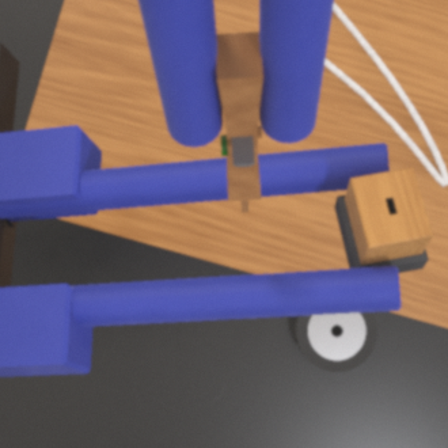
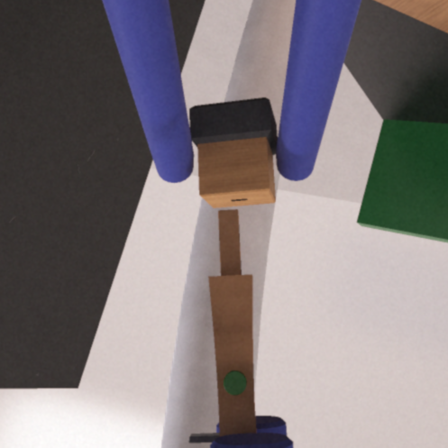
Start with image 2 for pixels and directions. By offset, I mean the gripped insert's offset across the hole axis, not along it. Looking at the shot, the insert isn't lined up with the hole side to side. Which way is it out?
Left
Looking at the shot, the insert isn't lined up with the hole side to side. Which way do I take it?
Right
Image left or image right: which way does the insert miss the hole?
Image left
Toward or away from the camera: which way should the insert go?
Away from the camera
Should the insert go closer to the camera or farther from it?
Farther
